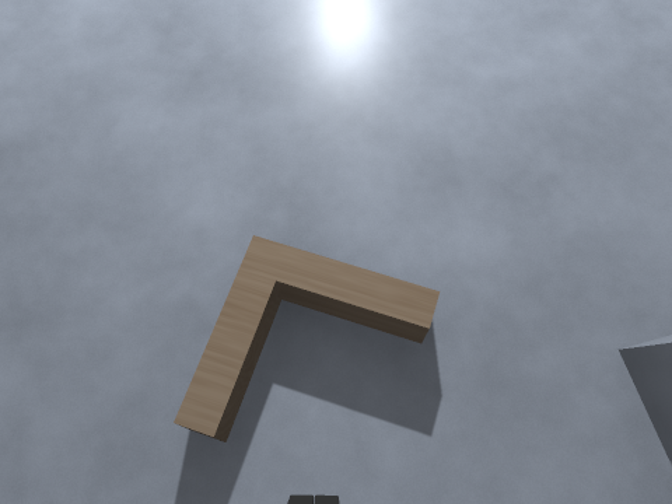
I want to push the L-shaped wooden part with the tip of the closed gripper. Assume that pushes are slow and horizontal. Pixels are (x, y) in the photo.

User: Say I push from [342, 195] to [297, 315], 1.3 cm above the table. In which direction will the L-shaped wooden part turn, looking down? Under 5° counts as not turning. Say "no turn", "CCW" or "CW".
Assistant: no turn

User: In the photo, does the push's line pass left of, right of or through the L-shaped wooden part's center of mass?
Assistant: Through it

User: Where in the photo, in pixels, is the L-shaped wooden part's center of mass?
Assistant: [292, 318]

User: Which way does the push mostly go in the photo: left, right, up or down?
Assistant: down
